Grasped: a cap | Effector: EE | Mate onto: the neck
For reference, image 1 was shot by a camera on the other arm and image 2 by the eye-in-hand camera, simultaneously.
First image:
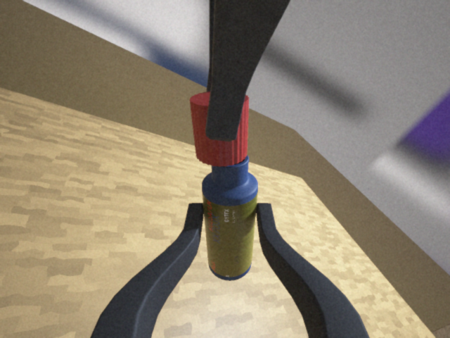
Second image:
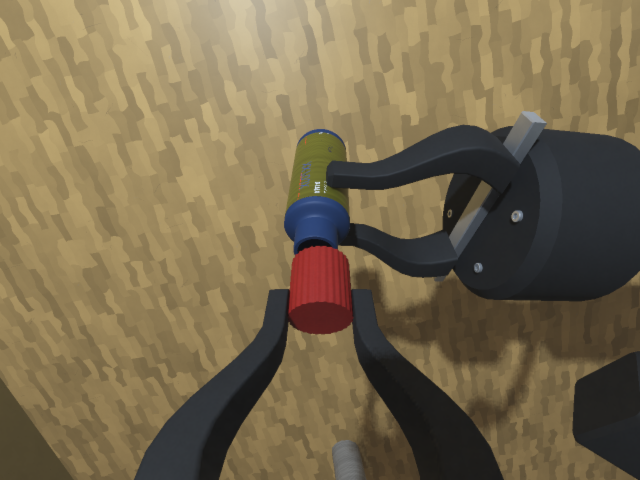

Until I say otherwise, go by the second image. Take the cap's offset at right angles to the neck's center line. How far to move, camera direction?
4 mm toward the camera.
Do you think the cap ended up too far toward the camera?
No
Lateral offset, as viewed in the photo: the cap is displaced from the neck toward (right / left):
Right
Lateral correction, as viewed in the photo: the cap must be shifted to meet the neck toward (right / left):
Left
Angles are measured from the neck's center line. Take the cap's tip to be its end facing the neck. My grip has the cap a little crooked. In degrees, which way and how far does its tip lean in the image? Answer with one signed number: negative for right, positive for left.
2°
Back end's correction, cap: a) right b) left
b
